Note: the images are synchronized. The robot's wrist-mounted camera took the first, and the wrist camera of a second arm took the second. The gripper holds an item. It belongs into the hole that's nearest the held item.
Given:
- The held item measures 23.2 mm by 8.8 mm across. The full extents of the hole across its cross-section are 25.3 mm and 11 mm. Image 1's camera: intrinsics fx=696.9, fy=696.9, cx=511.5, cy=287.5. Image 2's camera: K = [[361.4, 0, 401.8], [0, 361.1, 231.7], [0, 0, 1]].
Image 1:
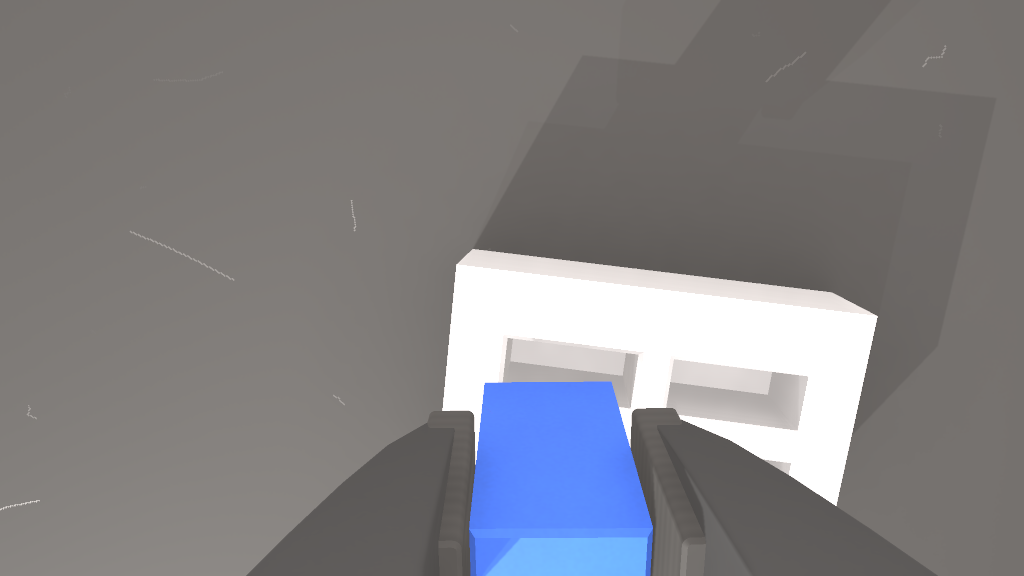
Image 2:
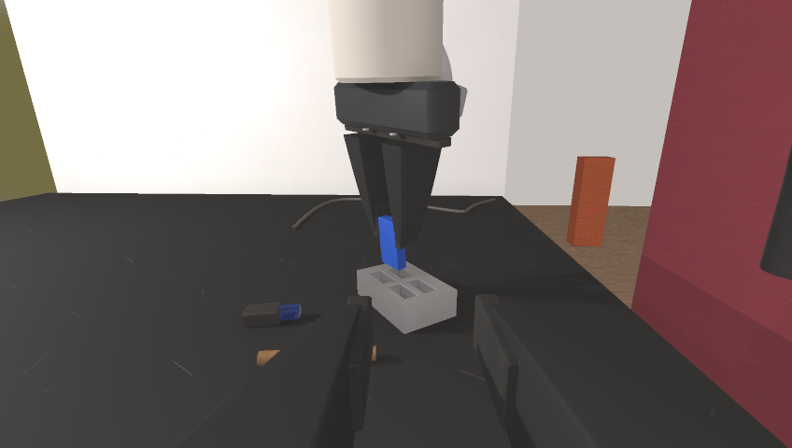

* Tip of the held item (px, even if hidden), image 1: (547, 401)
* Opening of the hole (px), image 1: (569, 374)
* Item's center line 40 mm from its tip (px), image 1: (559, 544)
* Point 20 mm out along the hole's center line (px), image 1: (569, 411)
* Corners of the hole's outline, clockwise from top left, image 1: (507, 338), (639, 355), (630, 410), (501, 392)
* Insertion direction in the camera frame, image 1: [0.08, -0.19, 0.98]
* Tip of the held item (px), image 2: (394, 264)
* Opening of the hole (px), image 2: (399, 271)
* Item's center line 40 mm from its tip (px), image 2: (390, 222)
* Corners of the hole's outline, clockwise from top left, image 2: (387, 268), (397, 266), (413, 275), (402, 278)
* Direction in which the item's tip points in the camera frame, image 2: [0.06, 0.91, 0.41]
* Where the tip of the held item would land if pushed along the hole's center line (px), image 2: (394, 271)
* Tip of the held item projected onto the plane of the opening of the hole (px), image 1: (548, 390)
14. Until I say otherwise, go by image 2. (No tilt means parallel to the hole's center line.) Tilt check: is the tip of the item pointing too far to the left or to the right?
right
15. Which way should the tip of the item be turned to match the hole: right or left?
Left
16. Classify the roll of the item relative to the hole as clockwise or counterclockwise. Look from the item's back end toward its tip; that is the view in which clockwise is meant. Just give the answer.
Counterclockwise
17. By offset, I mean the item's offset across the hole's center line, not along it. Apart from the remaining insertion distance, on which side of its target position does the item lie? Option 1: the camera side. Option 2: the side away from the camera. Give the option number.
2
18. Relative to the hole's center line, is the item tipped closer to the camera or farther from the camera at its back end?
Closer
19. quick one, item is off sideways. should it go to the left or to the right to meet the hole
to the right
